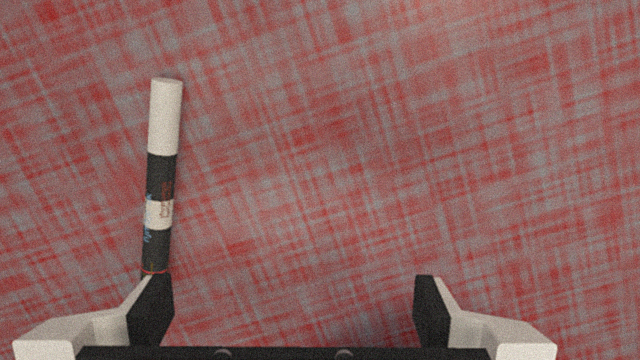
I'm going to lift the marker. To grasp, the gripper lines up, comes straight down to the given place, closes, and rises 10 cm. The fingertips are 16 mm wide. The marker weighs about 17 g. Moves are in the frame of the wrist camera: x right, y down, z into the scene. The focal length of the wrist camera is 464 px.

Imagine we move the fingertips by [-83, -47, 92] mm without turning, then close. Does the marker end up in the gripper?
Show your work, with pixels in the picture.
Open fingertips: [79, 174] and [238, 175]
Their height above the table: 7 mm
Way in: clear.
The fingers overlap it by 9 mm from their tips.
Width at the pads: 18 mm
Once gripped, the pads press on it head-on.
Weight: about 17 g
Center of mass: [159, 198], 15 mm horizontally from the middle of where it's gripped
The pads can hold that.
Answer: Yes

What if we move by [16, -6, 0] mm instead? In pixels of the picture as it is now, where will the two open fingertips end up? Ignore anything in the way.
[214, 279] and [453, 281]

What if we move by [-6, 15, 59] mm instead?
[198, 294] and [378, 296]

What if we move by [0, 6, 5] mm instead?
[177, 306] and [410, 308]

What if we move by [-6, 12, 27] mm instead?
[179, 306] and [386, 307]

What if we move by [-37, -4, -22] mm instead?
[43, 297] and [316, 299]

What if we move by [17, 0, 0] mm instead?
[219, 294] and [458, 295]

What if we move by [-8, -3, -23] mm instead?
[129, 302] and [404, 304]

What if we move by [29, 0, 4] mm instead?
[250, 291] and [484, 292]
